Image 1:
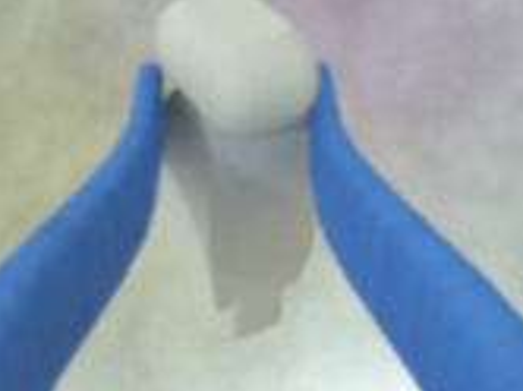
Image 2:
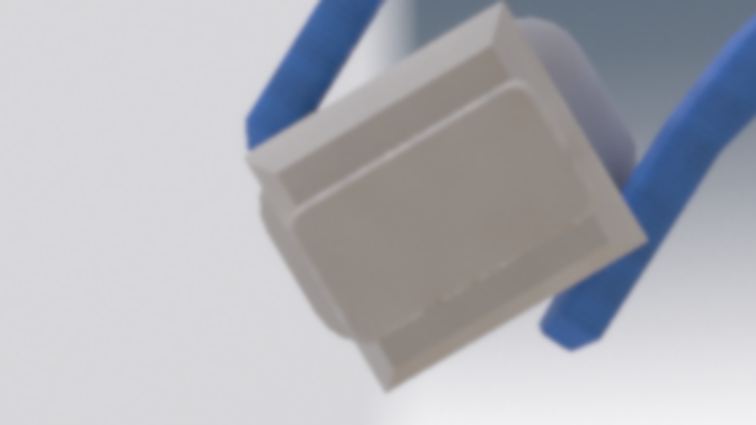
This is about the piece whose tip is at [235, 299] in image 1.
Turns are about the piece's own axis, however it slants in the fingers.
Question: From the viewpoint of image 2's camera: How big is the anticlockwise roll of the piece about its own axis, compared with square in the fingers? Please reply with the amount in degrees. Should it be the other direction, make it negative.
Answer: -27.0
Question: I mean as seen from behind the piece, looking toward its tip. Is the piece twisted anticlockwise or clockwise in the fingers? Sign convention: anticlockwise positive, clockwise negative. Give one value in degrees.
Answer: 27.0
